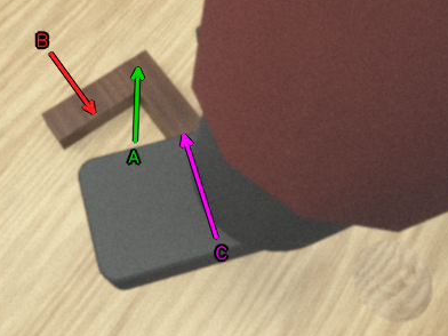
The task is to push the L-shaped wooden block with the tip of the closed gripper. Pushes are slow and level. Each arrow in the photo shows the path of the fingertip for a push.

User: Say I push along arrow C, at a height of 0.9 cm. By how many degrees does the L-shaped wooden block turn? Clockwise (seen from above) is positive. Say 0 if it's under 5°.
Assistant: -14
